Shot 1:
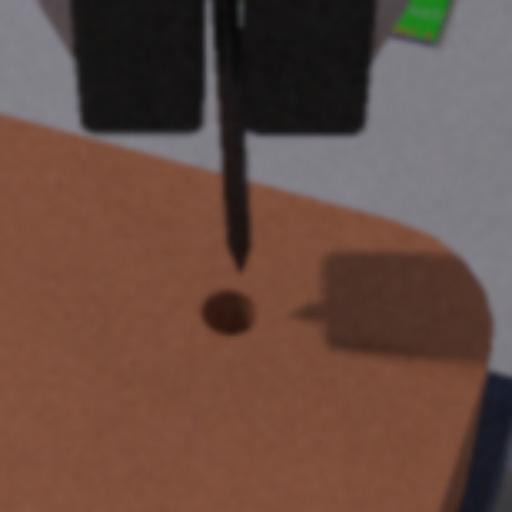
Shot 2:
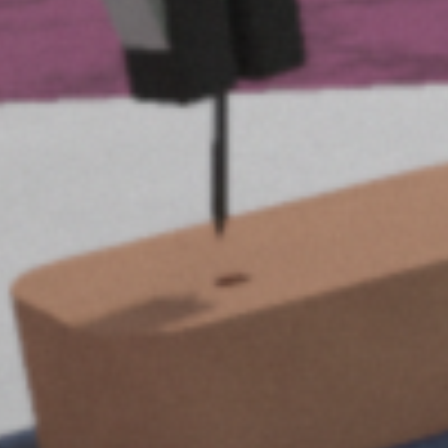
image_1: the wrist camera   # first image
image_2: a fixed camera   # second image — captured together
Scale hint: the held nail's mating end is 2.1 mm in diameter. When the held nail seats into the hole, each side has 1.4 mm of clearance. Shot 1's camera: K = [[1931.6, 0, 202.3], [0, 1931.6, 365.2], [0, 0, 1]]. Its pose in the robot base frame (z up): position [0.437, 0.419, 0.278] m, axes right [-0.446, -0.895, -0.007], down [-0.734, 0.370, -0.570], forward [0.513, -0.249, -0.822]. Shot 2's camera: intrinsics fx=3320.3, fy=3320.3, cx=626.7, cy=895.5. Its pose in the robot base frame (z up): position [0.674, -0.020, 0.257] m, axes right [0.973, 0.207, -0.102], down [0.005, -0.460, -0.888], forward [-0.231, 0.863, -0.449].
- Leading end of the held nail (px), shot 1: (240, 272)
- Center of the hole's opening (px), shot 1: (230, 311)
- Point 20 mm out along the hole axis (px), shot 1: (231, 162)
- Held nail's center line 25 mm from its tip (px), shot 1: (226, 30)
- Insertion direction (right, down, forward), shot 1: [0.01, 0.57, 0.82]
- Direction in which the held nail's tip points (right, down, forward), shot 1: [0.06, 0.71, 0.71]
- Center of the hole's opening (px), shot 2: (231, 280)
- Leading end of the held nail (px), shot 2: (219, 239)
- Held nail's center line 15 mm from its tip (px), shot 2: (220, 124)
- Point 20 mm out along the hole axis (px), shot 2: (206, 125)
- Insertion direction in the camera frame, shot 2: [0.10, 0.89, 0.45]
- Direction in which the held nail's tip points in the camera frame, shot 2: [-0.07, 0.86, 0.51]
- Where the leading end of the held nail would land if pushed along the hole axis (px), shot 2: (226, 282)
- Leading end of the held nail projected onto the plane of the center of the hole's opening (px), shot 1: (240, 311)

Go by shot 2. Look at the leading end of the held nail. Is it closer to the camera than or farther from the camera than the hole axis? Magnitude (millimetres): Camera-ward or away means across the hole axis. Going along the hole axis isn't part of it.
Closer, 0.6 mm

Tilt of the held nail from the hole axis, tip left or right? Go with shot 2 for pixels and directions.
Left

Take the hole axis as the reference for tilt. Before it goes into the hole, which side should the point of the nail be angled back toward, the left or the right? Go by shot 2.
It should be angled back toward the right.

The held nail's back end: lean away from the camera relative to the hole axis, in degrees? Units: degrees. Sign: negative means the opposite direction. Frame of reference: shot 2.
-6

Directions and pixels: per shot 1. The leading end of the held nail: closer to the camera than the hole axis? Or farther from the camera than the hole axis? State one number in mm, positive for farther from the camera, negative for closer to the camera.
0.1

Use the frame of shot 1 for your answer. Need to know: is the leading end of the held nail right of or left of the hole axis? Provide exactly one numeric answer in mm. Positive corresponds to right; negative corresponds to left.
0.9

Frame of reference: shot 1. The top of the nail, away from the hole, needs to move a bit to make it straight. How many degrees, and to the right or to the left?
3° to the right

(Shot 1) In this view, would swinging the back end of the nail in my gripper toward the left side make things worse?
Yes
